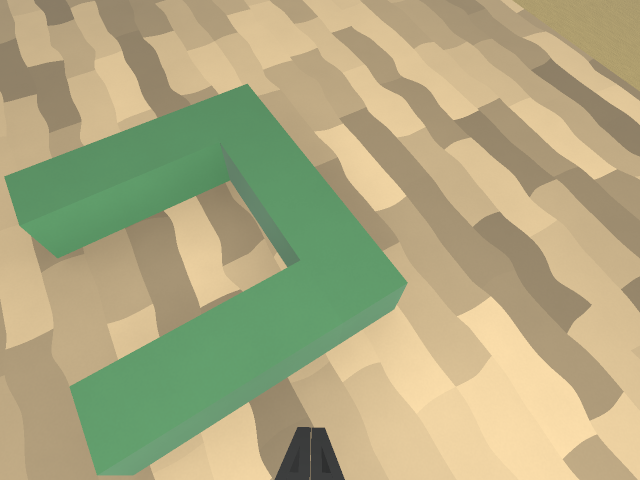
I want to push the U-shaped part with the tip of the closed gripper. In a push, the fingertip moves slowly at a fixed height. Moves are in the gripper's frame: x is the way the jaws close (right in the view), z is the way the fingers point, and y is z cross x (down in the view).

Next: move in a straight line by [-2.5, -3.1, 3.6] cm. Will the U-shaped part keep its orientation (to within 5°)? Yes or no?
Yes

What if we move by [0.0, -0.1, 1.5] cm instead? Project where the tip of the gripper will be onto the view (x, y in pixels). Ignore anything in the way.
[311, 404]

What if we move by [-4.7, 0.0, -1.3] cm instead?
[143, 473]
